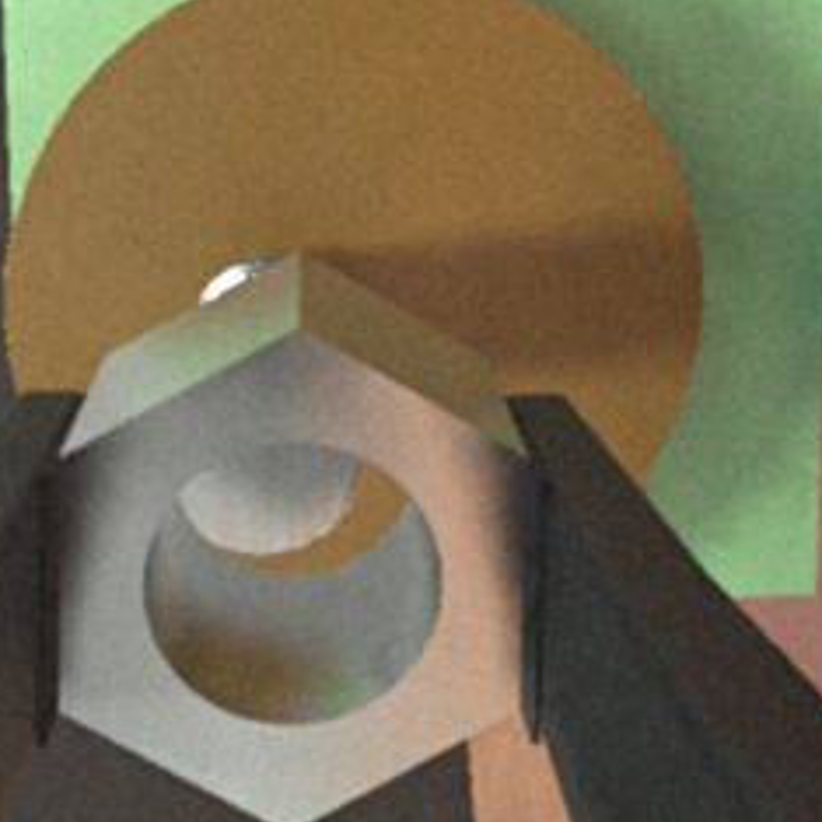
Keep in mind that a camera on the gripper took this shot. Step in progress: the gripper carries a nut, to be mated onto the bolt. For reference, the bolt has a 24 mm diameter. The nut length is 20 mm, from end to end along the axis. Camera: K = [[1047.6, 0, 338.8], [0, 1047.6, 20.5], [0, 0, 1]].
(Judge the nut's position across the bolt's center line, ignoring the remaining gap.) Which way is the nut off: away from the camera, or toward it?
toward
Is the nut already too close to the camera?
Yes
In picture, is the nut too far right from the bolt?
Yes
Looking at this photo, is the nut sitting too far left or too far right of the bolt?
It's sitting too far right.
